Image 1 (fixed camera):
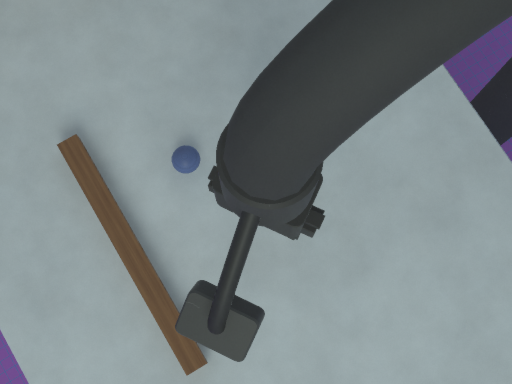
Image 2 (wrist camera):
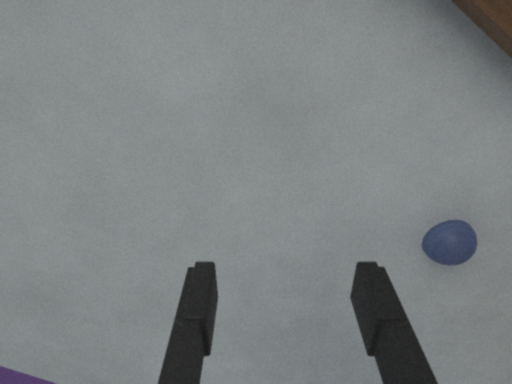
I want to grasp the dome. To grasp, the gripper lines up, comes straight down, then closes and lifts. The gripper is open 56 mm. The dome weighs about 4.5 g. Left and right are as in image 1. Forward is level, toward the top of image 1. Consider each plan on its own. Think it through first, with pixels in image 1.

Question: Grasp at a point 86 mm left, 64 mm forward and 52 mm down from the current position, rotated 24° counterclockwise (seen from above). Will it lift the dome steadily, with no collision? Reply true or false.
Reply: Open fingertips: (155, 162) and (208, 163)
Their height above the table: 10 mm
Way in: clear.
The fingers overlap it by 5 mm from their tips.
They meet a corner or a slope.
That's too steep for friction to hold.
Answer: false

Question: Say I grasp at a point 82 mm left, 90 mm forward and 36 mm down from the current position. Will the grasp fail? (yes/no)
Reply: Open fingertips: (160, 124) and (209, 146)
Their height above the table: 26 mm
Way in: clear.
Between the pads: nothing. They close 13 mm short of it.
Answer: yes
